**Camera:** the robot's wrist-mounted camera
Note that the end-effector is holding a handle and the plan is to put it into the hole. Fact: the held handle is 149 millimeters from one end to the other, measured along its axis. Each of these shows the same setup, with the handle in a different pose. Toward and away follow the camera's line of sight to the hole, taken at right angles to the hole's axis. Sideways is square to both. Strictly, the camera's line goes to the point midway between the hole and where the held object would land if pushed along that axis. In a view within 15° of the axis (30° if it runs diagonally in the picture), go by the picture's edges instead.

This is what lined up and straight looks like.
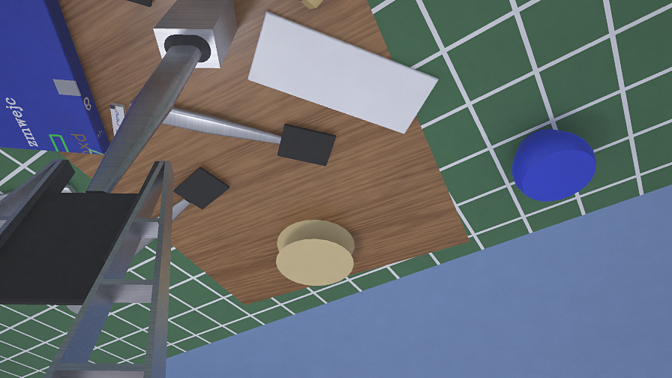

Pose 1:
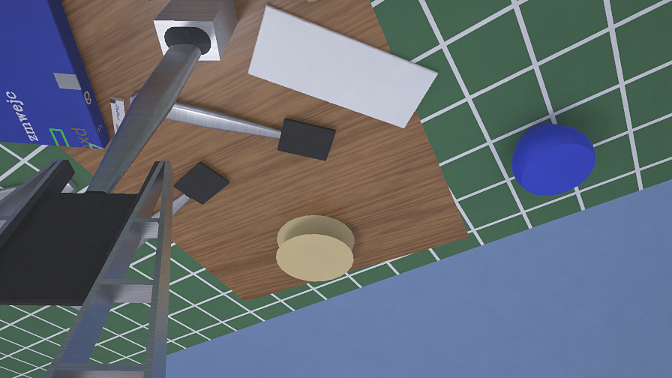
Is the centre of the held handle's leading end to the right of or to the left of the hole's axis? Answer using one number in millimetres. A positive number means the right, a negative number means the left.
2
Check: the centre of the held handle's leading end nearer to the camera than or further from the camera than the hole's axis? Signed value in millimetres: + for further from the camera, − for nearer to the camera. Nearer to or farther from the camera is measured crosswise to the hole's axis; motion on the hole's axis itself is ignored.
2
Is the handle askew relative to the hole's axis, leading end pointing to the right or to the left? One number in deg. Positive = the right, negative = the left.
-0.2
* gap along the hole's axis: 4 mm

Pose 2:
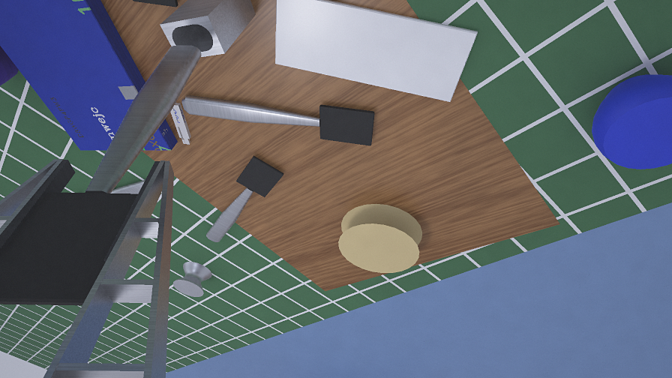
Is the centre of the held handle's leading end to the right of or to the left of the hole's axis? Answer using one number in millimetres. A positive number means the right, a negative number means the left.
2
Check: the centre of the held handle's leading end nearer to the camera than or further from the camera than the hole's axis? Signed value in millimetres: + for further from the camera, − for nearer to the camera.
-2
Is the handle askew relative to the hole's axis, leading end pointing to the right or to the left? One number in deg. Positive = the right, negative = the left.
-5.1
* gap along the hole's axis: 11 mm

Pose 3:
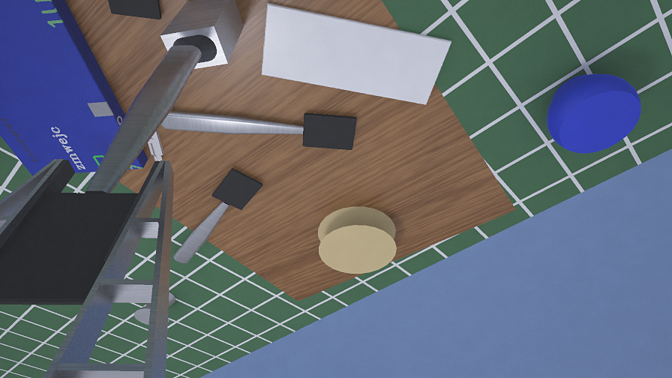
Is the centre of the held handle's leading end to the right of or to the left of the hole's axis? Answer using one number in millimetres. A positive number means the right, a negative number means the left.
-3
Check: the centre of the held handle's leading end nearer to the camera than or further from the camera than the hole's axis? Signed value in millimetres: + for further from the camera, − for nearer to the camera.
-3
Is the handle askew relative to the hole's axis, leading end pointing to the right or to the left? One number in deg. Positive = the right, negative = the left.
0.0
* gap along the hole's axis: 9 mm

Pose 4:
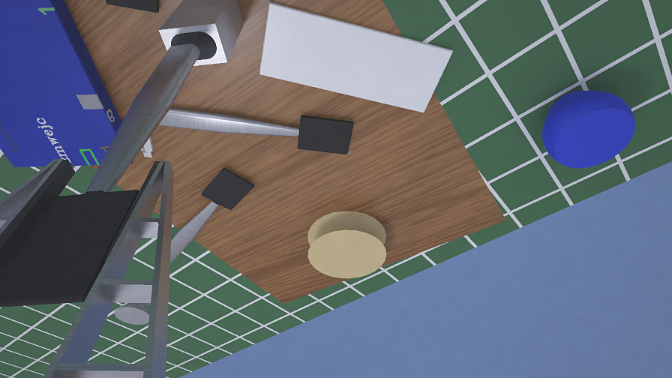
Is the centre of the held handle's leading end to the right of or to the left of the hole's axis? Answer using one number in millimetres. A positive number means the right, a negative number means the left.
-3
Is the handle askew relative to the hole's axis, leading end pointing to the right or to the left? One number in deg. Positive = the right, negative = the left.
-0.4
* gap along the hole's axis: 4 mm

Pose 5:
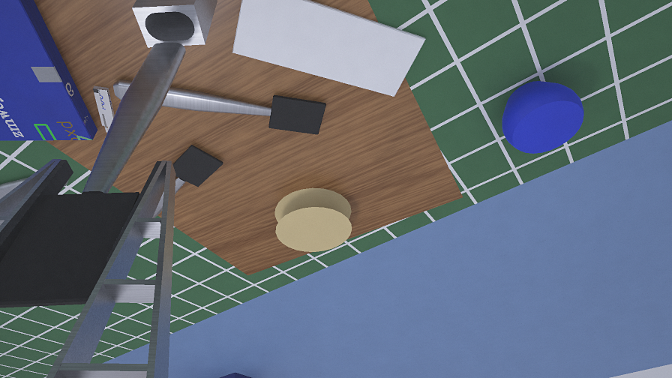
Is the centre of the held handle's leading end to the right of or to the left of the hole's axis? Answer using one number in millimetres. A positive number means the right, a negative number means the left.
4
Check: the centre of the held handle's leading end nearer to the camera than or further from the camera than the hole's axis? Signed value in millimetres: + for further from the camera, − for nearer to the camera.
8
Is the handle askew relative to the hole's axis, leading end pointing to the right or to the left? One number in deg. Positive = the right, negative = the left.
2.8
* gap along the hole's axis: 3 mm

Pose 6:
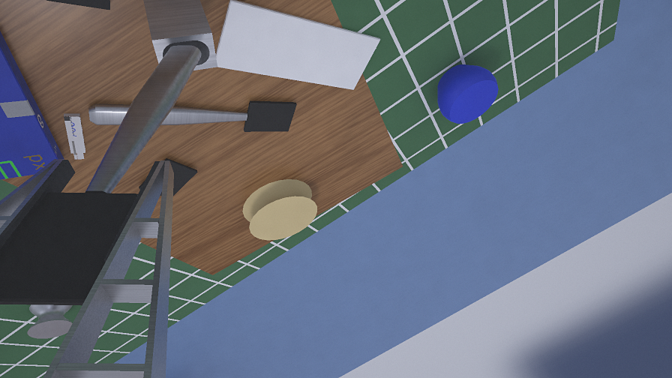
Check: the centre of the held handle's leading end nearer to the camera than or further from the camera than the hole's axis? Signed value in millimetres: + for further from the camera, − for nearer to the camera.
-5
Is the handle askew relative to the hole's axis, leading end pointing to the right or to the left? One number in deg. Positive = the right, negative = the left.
21.9
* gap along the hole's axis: 4 mm

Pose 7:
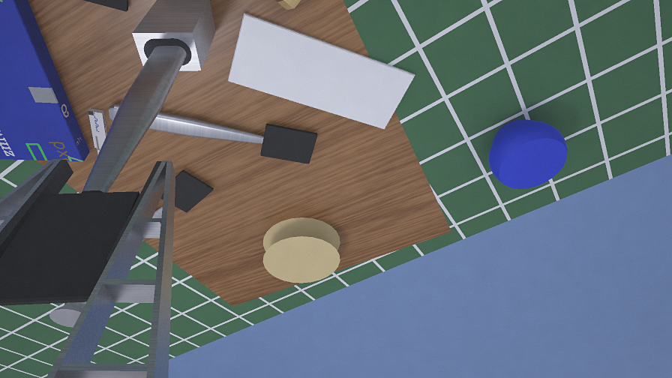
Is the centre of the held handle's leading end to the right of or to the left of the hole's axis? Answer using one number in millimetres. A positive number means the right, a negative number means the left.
1
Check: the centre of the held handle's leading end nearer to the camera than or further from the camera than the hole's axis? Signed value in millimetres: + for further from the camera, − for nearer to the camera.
-3
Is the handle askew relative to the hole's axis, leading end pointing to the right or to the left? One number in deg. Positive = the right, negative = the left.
0.2
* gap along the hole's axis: 1 mm
